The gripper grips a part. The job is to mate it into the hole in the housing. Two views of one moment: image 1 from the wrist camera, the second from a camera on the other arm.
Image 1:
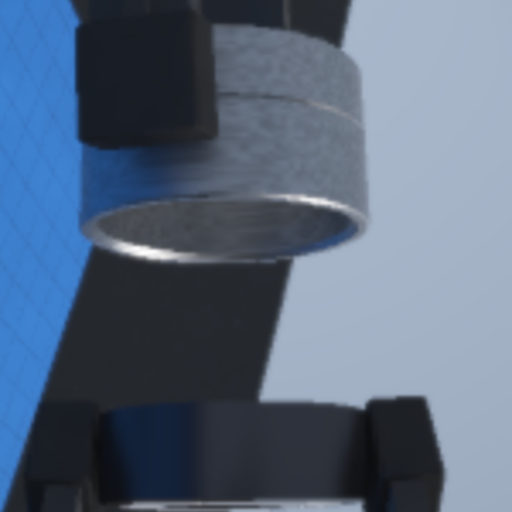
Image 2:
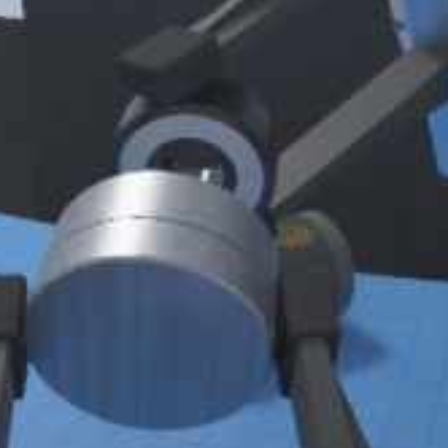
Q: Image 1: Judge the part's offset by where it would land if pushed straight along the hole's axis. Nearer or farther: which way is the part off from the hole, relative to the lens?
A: Nearer
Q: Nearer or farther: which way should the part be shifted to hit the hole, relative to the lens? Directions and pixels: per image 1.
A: Farther
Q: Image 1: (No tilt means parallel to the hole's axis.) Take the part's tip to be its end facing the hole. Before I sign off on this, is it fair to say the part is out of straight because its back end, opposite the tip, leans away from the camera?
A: No
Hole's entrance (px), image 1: (224, 234)
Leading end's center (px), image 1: (232, 417)
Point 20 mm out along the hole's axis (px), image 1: (225, 370)
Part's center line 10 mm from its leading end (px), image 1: (233, 488)
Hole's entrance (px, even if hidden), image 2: (164, 262)
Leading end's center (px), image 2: (190, 176)
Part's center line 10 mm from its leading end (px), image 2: (197, 150)
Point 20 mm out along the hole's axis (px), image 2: (176, 201)
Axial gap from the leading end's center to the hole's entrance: 26.9 mm
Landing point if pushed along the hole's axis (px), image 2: (175, 257)
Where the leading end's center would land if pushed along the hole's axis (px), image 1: (230, 229)
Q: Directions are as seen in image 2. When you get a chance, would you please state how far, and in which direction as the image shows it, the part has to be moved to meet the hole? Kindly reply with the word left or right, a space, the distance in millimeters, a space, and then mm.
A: left 1.9 mm
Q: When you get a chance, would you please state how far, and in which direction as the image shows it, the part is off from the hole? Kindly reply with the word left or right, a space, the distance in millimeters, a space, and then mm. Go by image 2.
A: right 1.9 mm
